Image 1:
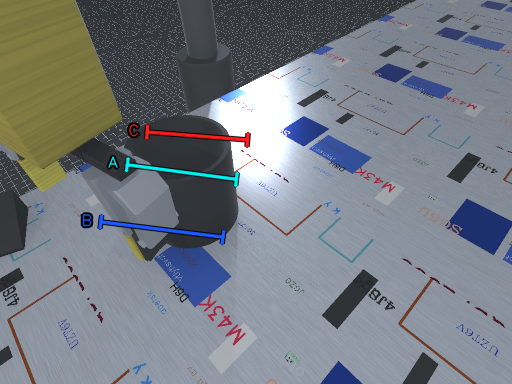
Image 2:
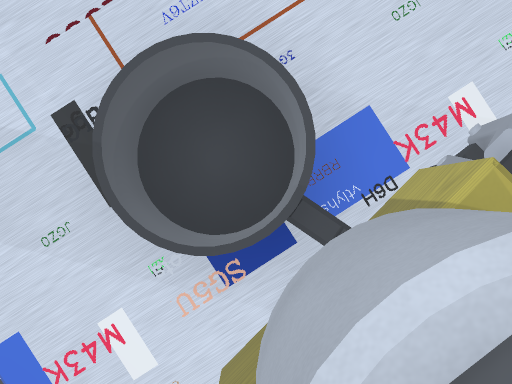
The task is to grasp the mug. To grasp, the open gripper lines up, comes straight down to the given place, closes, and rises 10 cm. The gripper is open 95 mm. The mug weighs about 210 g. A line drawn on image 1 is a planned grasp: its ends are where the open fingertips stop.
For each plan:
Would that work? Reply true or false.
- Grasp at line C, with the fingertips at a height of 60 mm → false
